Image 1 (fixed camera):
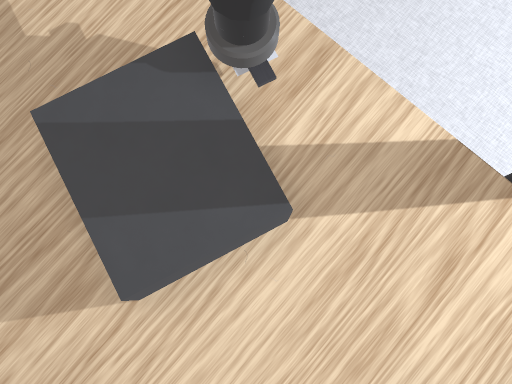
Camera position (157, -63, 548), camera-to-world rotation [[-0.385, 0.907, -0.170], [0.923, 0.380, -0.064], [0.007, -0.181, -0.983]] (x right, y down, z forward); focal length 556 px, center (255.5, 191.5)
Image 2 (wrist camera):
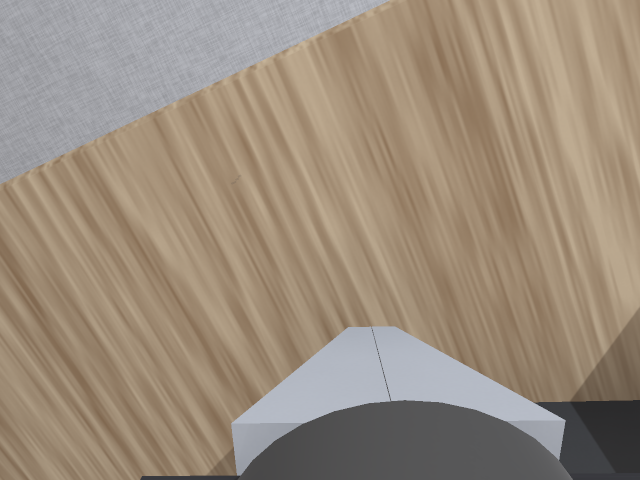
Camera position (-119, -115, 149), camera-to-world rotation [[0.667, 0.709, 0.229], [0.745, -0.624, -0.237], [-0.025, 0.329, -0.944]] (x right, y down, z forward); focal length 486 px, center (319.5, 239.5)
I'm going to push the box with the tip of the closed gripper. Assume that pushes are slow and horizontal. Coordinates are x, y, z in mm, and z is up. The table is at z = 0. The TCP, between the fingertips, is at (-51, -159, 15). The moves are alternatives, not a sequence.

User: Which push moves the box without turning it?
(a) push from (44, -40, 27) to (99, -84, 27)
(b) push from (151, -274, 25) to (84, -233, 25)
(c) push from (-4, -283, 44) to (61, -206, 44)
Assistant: (c)

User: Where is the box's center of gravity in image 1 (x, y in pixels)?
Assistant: (166, 169)

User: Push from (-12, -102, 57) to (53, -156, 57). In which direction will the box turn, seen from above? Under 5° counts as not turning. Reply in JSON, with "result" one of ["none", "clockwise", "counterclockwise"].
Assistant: {"result": "none"}

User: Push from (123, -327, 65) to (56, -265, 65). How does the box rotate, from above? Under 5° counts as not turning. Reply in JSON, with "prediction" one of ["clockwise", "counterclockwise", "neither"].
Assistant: {"prediction": "clockwise"}

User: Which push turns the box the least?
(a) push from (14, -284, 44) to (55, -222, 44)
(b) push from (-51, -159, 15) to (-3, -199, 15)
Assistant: (a)
